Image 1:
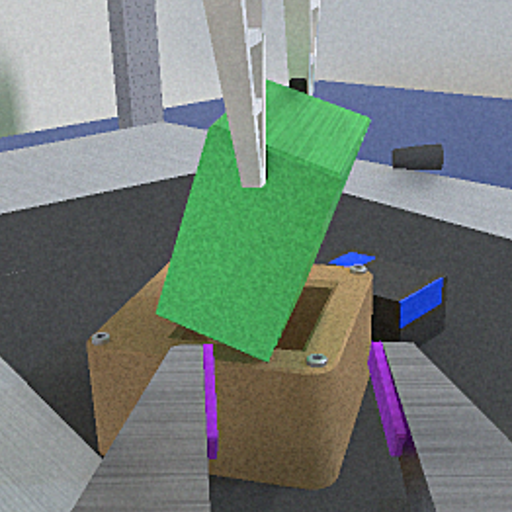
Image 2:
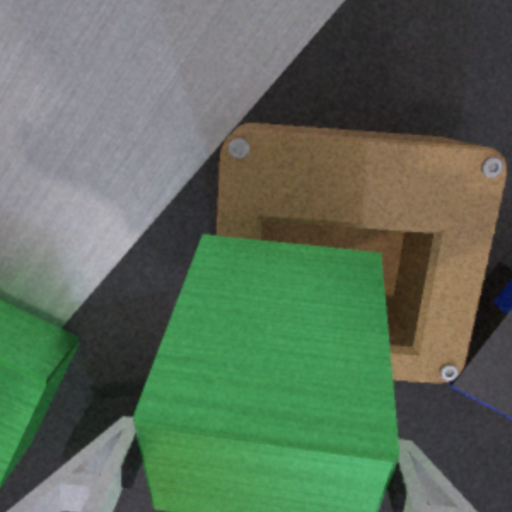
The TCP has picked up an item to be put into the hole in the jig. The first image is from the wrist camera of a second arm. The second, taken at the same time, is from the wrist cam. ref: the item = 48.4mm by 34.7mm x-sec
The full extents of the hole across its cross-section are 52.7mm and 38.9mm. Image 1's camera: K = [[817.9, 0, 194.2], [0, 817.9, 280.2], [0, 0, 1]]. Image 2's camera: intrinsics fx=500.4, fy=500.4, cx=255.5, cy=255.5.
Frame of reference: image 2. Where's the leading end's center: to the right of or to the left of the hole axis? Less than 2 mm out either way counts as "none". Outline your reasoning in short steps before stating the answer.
Leading end at [286, 288], hole at [341, 288]
Gap along the axis ≈ 10.0 mm
Pushed straight in, it lands at [285, 276]
Its miss has a component of 51.4 px to the left
Scale that way ≈ 3.21 px/mm
Offset = 51.4 / 3.21 = 16.0 mm
Answer: left
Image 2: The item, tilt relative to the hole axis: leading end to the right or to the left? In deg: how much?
12 deg right
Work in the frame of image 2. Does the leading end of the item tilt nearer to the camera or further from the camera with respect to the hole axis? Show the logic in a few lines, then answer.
Leading end at [286, 288]
50 mm back along its center line: [265, 442]
If it were straight, that would be at [296, 380]
The difference has a component of 64.3 px further from the camera
At about 4.19 px/mm, that's 64.3 / 4.19 = 15.3 mm
Its rear end leans asin(15.3 / 50) = 18° that way, so its leading end points nearer to the camera
Answer: nearer
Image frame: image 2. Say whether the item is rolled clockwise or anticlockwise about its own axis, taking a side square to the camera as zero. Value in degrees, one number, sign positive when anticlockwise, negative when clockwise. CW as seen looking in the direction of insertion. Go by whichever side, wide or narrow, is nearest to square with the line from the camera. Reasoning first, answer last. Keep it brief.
Across its leading end, its midline runs from [208, 279] to [366, 297]
Square to the camera, that would run from [208, 277] to [366, 299]
So it's rolled about 2° anticlockwise
Answer: 2
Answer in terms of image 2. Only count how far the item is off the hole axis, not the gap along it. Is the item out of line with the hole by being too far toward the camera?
Yes
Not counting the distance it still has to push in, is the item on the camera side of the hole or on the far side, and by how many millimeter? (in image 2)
On the camera side, 8.3 mm.
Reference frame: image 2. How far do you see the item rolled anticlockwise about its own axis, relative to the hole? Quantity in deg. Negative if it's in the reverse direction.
1
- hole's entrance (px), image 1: [259, 307]
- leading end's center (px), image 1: [234, 299]
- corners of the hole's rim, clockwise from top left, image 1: [226, 275], [333, 282], [299, 347], [175, 335]
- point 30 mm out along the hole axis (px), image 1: [256, 220]
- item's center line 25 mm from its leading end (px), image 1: [258, 231]
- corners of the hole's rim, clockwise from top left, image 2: [262, 222], [436, 234], [414, 349], [253, 338]
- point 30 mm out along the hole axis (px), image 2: [358, 331]
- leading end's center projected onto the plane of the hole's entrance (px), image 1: [236, 329]
